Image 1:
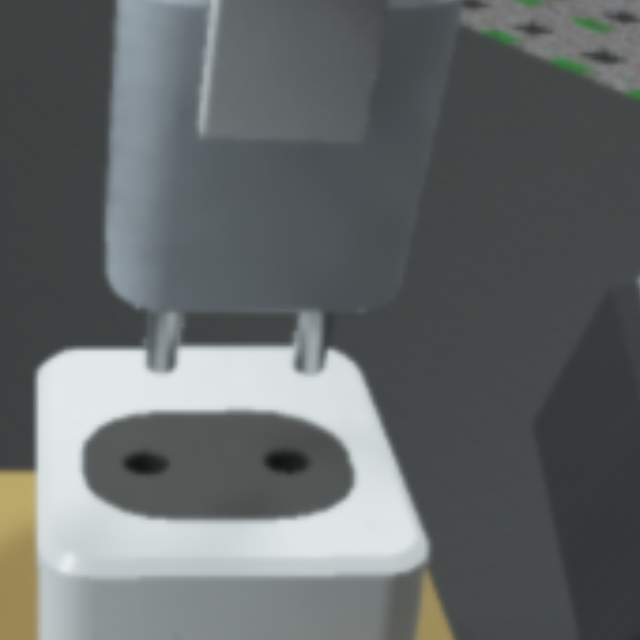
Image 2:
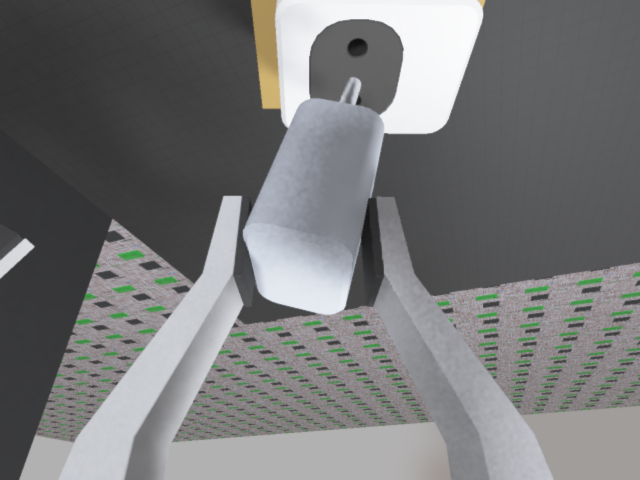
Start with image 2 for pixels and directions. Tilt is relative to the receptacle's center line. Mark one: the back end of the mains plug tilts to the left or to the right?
left
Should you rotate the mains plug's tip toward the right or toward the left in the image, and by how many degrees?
Toward the left, 15.0°
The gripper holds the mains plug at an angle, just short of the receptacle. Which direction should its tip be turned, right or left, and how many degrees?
Left, 15.0 degrees
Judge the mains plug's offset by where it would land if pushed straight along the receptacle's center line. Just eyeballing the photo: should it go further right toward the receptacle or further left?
It should go further right.
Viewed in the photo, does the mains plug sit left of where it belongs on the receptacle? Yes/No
Yes
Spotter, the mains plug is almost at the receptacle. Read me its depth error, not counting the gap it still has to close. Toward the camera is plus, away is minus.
-1.1 mm
